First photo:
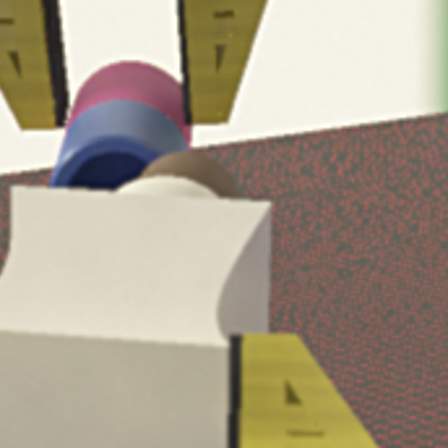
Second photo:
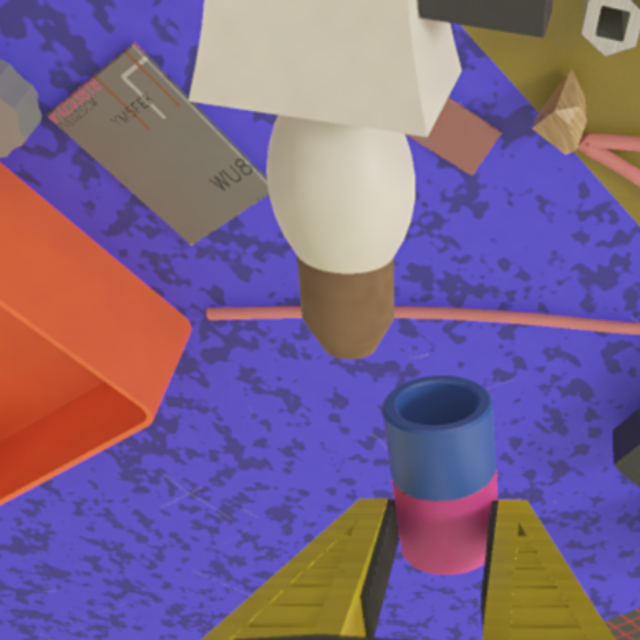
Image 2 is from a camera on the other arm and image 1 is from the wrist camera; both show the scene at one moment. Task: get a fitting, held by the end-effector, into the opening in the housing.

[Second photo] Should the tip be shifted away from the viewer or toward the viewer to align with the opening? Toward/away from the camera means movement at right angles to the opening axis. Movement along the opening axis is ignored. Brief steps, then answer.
The second photo: tip at (349, 345), opening at (437, 401)
The first photo: tip at (194, 189), opening at (117, 201)
Let g be the gap along the axis, d the offset away from the second photo's camera, and s the offset to the right in the second photo
s ≈ -9.5 mm
In the second photo it looks 7.2 mm out along the axis: 0.85 g + 0.53 d + 0.03 s = 7.2
In the first photo it looks -2.5 mm out along the axis: 0.4 g + 0.82 d + 0.4 s = -2.5
Solving: g = 11.2 mm, d = -3.9 mm
Answer: away
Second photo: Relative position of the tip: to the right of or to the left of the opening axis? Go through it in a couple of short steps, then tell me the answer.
Tip at (349, 345), opening at (437, 401)
Gap along the axis ≈ 11.1 mm
Pushed straight in, it lands at (362, 425)
Its miss has a component of 77.5 px to the left
Scale that way ≈ 8.13 px/mm
Offset = 77.5 / 8.13 = 9.5 mm
Answer: left
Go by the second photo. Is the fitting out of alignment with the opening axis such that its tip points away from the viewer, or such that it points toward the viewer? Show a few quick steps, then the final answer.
If it were straight, the fitting would be seen about 62° from end-on
It's seen about 58° from end-on
Its back end leans 62 - 58 = 4° toward the viewer, so its tip points away from the viewer
Answer: away
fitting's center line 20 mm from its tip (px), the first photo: (159, 270)
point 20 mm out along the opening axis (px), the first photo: (100, 287)
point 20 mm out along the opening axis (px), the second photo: (423, 252)
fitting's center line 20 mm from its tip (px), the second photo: (342, 174)
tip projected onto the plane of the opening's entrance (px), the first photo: (197, 146)
